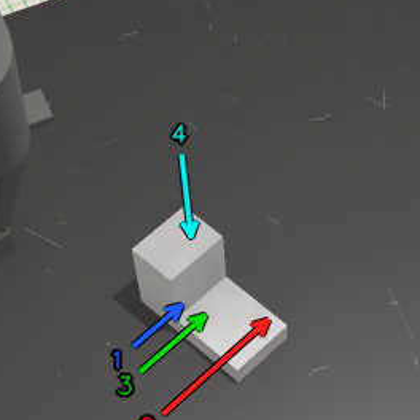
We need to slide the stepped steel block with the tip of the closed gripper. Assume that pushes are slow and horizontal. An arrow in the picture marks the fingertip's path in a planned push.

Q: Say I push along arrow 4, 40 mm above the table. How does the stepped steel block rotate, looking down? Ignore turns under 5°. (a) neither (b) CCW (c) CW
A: a

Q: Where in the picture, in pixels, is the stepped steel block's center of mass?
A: [195, 286]

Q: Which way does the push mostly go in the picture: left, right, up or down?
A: down
